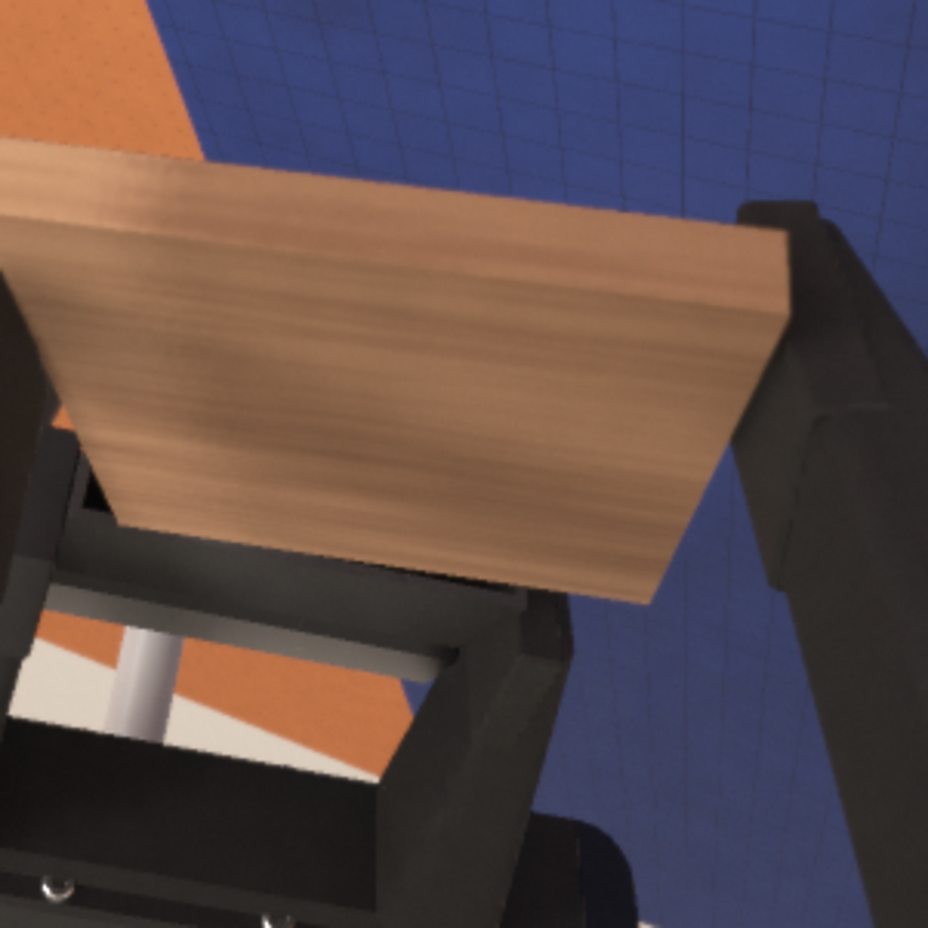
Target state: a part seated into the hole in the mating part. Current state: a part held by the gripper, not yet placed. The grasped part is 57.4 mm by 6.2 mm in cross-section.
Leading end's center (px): (382, 534)
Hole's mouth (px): (306, 525)
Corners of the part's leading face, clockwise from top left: (133, 468), (650, 544), (648, 605), (119, 525)
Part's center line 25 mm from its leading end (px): (380, 454)
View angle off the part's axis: 16.5°
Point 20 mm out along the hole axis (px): (343, 486)
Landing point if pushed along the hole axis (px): (315, 594)

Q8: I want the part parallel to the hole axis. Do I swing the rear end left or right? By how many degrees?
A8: 15.4° right

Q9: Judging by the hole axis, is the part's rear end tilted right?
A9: No

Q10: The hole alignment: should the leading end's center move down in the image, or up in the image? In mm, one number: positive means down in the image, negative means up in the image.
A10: -8.3

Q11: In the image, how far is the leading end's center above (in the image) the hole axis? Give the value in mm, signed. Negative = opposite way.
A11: -8.3

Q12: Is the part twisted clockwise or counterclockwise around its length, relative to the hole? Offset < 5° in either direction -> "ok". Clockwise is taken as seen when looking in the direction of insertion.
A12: ok

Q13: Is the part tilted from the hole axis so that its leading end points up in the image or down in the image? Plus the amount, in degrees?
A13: 3.9° down

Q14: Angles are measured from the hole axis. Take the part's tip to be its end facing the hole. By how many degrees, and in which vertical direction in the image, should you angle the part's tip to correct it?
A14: 3.9° up

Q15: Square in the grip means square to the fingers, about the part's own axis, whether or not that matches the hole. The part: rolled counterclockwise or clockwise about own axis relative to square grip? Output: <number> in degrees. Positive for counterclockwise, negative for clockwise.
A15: -9.4

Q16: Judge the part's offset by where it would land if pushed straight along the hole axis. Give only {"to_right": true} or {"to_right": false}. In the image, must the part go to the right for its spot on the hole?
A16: {"to_right": false}
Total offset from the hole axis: 8.3 mm
